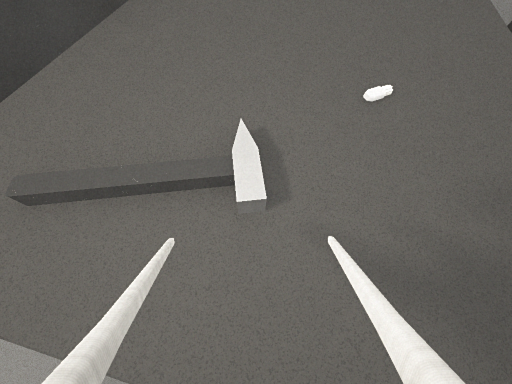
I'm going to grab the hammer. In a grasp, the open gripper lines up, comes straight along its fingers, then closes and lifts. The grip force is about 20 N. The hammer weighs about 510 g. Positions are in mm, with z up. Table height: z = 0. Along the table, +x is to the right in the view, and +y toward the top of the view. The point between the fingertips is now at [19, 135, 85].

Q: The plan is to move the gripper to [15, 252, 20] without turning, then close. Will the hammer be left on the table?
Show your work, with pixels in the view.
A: Open fingertips: [210, 150] and [288, 149]
Their height above the table: 20 mm
Way in: clear.
The fingers overlap it by 13 mm from their tips.
Width at the pads: 26 mm
Once gripped, the pads press on it head-on.
Weight: about 510 g
Center of mass: [233, 171]
The pads can hold that.
Answer: No

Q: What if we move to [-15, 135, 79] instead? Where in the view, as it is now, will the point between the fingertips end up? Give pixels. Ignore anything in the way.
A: [190, 242]

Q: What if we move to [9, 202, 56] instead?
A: [240, 169]
